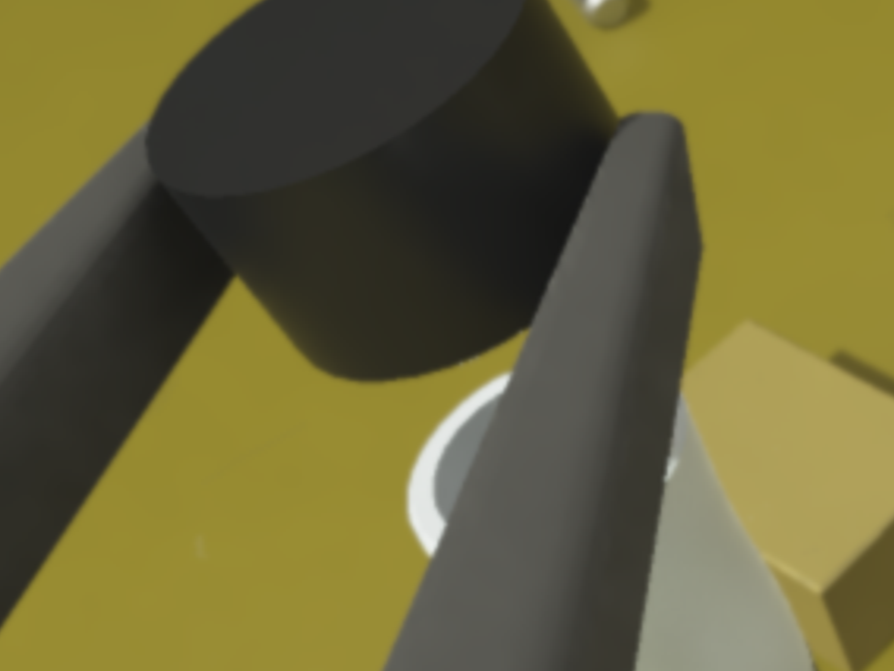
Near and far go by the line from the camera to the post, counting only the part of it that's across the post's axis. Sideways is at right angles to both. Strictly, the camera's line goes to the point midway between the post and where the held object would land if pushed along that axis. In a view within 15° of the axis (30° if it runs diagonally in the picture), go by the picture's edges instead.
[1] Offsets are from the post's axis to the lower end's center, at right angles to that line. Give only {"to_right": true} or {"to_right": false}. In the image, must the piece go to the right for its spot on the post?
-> {"to_right": false}

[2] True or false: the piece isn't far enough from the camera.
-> True

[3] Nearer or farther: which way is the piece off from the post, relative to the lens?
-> Nearer

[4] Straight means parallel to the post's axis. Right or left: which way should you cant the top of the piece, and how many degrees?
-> Right, 7 degrees

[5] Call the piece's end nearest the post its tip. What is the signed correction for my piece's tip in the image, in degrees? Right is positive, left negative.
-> -7°
